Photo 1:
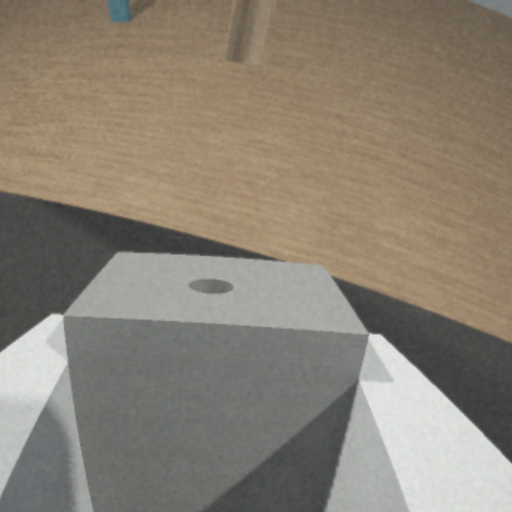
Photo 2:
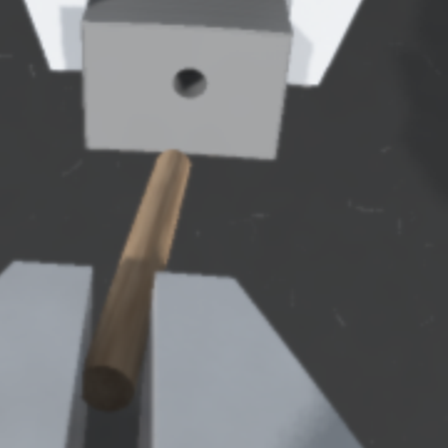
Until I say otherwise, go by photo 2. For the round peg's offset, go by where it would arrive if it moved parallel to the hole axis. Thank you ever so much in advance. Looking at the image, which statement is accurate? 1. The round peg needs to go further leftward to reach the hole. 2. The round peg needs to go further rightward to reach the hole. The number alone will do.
2
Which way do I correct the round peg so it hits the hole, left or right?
right
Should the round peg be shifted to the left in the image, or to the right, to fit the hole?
It should be shifted to the right.
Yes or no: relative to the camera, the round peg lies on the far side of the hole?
No
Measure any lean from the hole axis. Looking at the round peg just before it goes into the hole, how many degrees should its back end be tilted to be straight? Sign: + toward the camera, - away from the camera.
-15°
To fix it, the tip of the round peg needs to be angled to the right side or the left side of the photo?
It needs to be angled to the left side.
